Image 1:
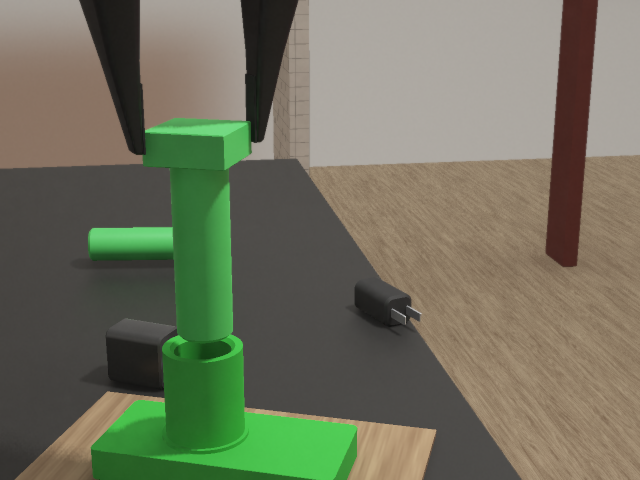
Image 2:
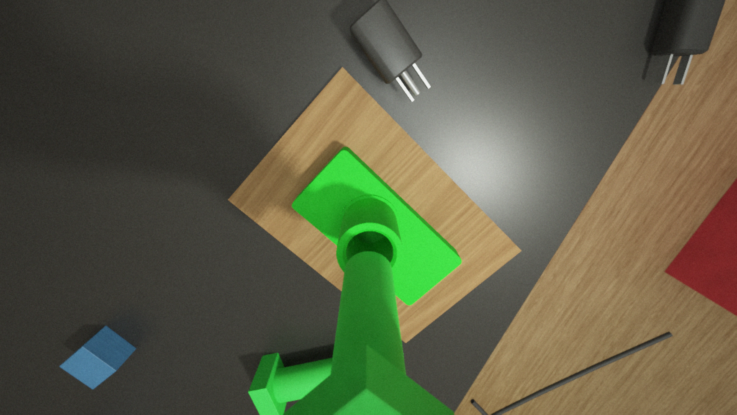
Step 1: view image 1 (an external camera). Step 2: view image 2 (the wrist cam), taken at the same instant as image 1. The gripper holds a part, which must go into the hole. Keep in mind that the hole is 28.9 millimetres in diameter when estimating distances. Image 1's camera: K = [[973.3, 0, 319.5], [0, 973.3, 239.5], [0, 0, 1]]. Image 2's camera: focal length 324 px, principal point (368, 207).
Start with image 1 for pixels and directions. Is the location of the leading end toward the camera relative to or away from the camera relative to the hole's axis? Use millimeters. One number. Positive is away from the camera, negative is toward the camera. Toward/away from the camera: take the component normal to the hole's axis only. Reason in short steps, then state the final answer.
Image 1: leading end at (205, 334), hole at (202, 346)
Image 2: leading end at (368, 271), hole at (369, 254)
Let g be the gap along the axis, d the offset away from image 1's camera, and s the offset to the right in image 1
s ≈ 1.5 mm
In image 1 it looks 6.0 mm out along the axis: 0.92 g + 0.39 d = 6.0
In image 2 it looks 9.7 mm out along the axis: 0.47 g - 0.81 d + 0.35 s = 9.7
Solving: g = 9.1 mm, d = -6.1 mm
Final answer: -6.1
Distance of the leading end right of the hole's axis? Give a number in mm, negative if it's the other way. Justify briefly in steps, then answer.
Leading end at (205, 334), hole at (202, 346)
Gap along the axis ≈ 9.1 mm
Pushed straight in, it lands at (205, 350)
Its miss has a component of 3.1 px right
Scale that way ≈ 2.01 px/mm
Offset = 3.1 / 2.01 = 1.5 mm
Final answer: 1.5
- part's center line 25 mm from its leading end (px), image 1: (203, 286)
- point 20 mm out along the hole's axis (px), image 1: (201, 309)
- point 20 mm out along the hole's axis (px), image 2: (369, 271)
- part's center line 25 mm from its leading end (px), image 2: (368, 296)
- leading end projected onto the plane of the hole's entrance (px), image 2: (368, 263)
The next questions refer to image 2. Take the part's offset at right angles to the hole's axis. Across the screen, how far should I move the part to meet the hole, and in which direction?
0.9 mm to the right
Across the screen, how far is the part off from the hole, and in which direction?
0.9 mm to the left
